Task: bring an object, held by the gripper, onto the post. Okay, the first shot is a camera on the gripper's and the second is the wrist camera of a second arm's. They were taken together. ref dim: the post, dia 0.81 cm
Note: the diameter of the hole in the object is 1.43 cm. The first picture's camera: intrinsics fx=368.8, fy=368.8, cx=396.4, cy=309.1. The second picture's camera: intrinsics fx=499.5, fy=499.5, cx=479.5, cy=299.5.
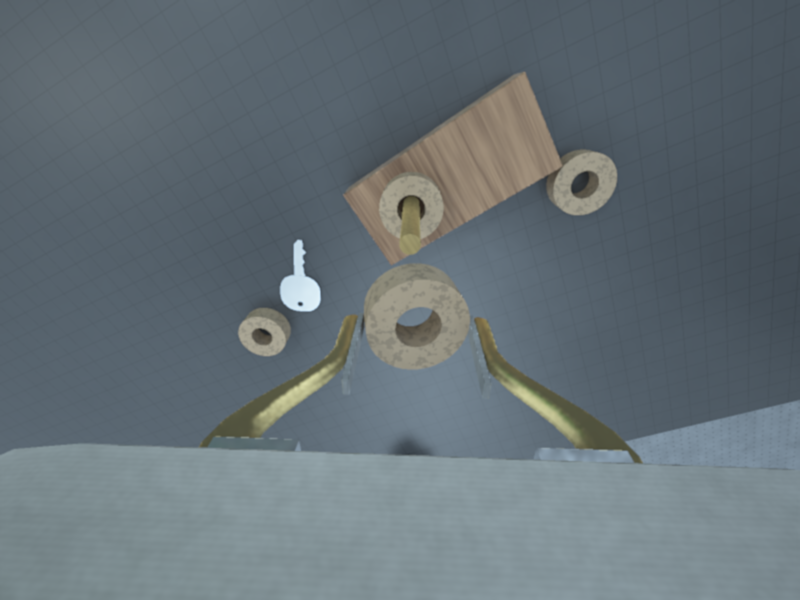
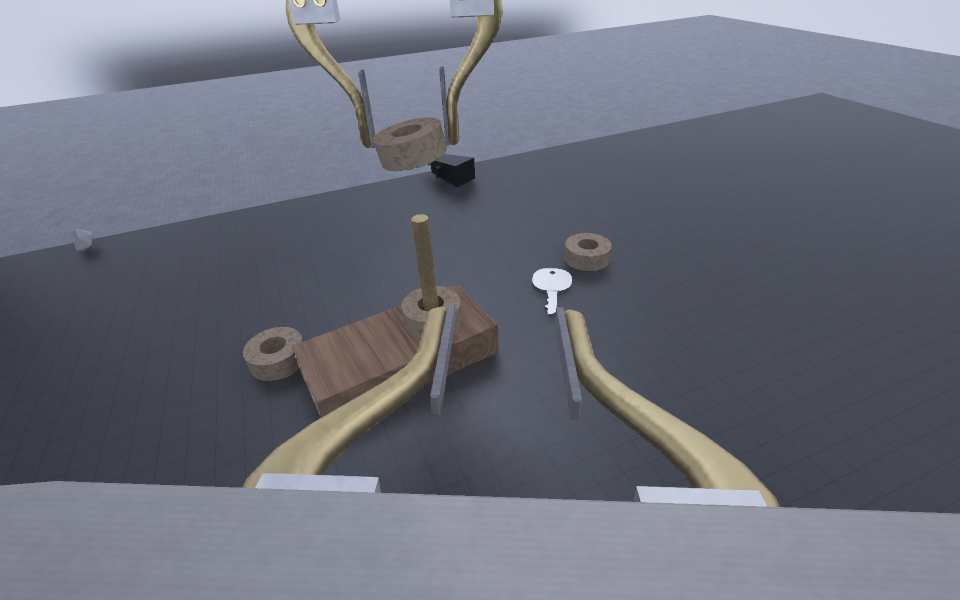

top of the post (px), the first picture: (410, 244)
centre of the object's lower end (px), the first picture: (411, 307)
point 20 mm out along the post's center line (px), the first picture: (409, 265)
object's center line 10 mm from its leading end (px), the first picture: (417, 323)
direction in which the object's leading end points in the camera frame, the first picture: [-0.13, -0.49, 0.86]
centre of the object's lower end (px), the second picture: (414, 156)
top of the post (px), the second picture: (419, 218)
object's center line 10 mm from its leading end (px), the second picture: (407, 135)
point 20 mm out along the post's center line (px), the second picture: (414, 178)
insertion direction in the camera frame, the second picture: [0.04, 0.80, 0.60]
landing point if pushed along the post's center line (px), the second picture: (420, 206)
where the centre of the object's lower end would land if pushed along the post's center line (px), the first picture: (412, 275)
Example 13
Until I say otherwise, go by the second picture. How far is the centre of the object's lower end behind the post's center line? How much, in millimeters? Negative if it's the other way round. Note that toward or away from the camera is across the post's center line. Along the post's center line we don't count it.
13
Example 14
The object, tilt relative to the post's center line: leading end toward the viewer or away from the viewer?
toward
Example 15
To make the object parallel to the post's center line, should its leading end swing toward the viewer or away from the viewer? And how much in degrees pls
away, 2°
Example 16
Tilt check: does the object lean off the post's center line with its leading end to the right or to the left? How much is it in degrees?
right, 10°
